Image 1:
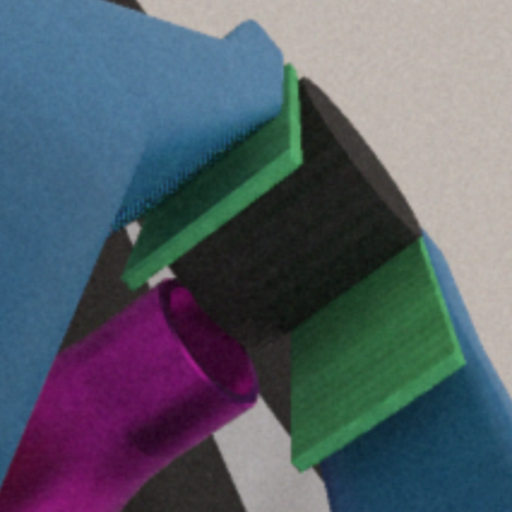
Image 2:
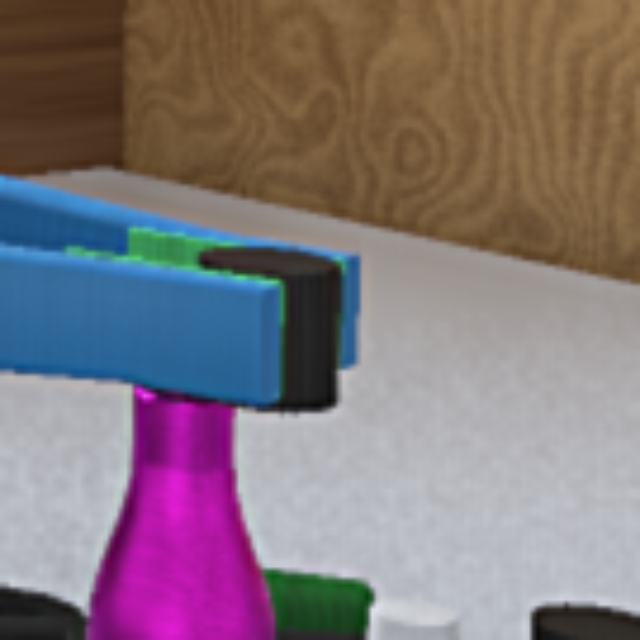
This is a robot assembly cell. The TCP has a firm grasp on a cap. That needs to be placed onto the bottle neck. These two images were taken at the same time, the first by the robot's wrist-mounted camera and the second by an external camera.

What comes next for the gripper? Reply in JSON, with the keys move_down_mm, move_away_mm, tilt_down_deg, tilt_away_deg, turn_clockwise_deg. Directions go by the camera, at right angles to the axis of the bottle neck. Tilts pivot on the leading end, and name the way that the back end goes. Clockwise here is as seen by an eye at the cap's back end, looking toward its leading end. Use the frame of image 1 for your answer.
{"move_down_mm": 6.9, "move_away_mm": -12.6, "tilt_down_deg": 0, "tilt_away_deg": 0, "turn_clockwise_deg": 0}
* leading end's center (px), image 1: (210, 269)
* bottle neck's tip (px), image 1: (212, 340)
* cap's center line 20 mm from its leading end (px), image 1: (337, 175)
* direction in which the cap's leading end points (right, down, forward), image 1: [-0.77, 0.60, 0.19]
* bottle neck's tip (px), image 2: (184, 389)
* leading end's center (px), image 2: (266, 395)
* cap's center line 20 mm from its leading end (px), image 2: (268, 282)
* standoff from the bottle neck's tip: 0.8 mm
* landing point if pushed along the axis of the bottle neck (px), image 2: (266, 400)
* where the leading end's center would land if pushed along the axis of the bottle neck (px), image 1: (205, 273)
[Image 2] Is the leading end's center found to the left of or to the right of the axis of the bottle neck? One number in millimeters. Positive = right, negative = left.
14.0
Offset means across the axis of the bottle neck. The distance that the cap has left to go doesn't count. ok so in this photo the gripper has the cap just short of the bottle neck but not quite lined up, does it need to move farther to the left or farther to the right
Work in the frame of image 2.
farther to the left
